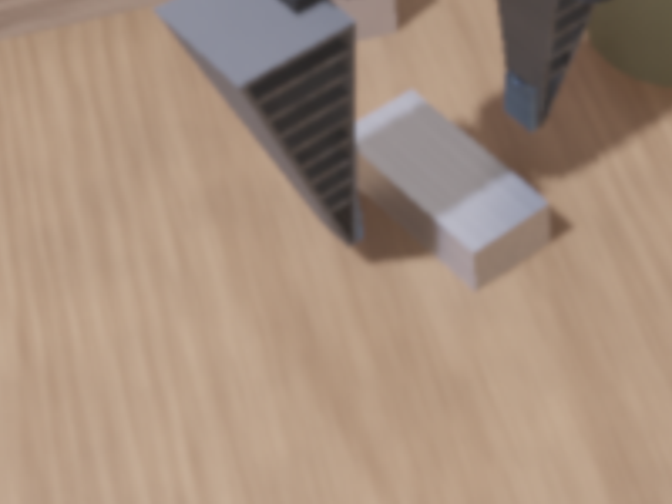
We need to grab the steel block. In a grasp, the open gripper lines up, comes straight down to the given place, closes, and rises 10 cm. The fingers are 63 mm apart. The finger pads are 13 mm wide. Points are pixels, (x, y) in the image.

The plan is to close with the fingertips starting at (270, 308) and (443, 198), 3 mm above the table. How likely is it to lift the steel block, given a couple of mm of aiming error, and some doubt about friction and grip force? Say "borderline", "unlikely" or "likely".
unlikely
